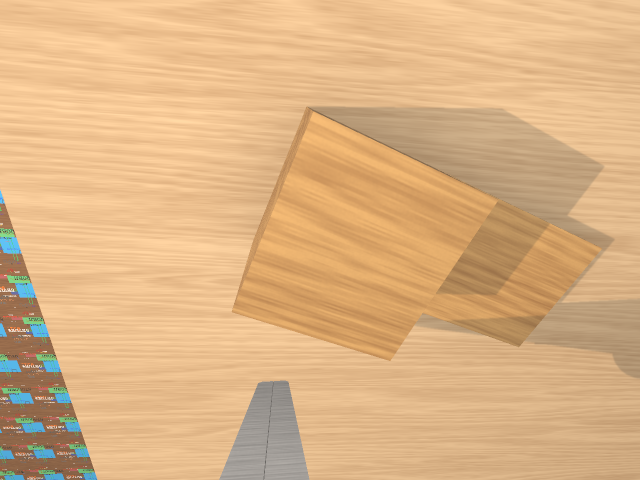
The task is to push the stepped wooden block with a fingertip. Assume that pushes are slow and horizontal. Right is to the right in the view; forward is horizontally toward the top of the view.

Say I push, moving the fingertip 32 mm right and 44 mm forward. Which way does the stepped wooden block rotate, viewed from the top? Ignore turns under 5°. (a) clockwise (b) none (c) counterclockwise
a

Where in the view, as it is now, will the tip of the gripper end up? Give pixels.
(369, 275)
